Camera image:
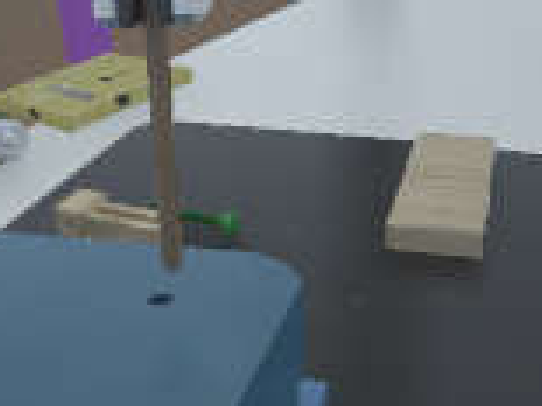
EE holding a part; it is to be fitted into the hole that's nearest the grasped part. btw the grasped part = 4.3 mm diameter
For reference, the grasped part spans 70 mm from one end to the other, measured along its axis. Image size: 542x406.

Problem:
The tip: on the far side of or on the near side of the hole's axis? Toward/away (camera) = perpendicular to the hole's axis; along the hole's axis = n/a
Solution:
Near side

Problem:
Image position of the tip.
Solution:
(173, 270)

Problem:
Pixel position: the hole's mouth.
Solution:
(160, 299)

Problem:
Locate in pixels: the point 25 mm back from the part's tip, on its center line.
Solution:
(164, 148)

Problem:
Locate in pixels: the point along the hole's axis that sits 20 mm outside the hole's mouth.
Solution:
(152, 207)

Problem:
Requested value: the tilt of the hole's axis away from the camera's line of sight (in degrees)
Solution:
64 degrees

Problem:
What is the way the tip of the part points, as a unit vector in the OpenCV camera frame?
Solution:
[0.06, 0.95, 0.32]

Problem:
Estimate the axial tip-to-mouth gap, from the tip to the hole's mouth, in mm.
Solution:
7.5 mm

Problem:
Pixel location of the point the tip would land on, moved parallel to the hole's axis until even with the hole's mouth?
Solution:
(175, 304)

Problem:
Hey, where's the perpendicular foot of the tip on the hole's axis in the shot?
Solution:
(157, 266)
